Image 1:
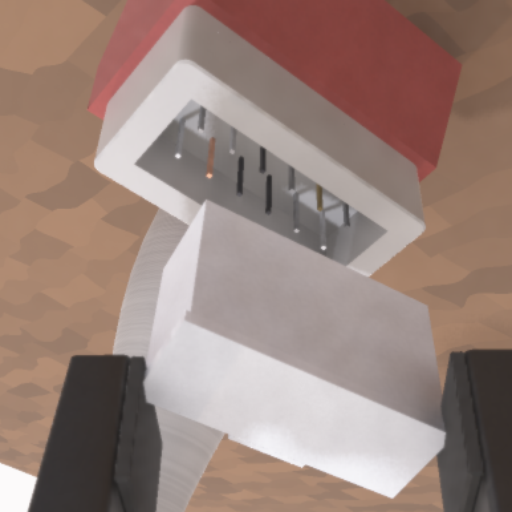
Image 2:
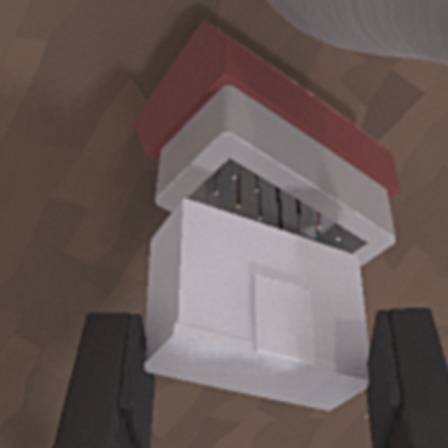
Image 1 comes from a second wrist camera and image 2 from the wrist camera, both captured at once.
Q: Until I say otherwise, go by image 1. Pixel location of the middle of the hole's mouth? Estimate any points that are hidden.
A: [265, 198]
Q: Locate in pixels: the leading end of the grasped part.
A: [297, 286]
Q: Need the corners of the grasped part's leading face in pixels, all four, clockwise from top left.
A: [206, 198], [427, 304], [377, 362], [163, 267]
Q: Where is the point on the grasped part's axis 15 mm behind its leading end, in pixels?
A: [297, 350]
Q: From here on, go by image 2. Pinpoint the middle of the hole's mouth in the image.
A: [279, 222]
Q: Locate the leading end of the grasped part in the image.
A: [257, 246]
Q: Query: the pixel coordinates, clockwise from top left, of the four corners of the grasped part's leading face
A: [183, 196], [358, 255], [318, 288], [151, 238]
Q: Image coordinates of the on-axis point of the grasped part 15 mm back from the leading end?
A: [258, 312]
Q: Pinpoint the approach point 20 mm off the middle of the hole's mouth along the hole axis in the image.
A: [283, 295]
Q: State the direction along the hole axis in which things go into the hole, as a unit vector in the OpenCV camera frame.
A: [-0.02, -0.78, 0.63]
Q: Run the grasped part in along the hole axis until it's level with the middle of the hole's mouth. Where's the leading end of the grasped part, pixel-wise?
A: [256, 200]
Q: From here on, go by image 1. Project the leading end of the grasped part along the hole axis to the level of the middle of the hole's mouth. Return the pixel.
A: [297, 230]
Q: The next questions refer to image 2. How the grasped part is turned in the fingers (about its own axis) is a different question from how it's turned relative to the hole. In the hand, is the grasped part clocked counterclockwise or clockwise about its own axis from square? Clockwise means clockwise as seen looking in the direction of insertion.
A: clockwise
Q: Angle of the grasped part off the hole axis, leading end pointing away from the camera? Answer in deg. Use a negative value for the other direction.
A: -7
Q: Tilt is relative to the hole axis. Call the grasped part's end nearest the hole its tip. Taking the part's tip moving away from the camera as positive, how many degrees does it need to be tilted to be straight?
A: 7°
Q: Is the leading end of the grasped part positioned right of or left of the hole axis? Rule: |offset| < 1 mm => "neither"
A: left
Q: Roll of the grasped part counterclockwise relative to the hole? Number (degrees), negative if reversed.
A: 10
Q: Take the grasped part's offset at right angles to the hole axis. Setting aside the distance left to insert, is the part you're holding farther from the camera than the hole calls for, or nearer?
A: Nearer
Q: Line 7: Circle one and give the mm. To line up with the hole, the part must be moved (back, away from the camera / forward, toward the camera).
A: Back, away from the camera, 6.9 mm
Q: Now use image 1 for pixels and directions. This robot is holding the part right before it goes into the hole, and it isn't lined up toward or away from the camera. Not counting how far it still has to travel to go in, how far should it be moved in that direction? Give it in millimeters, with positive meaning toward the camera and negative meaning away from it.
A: +6.6 mm
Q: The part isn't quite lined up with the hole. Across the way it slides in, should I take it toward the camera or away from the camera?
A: toward
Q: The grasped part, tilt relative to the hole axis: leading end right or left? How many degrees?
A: right, 1°
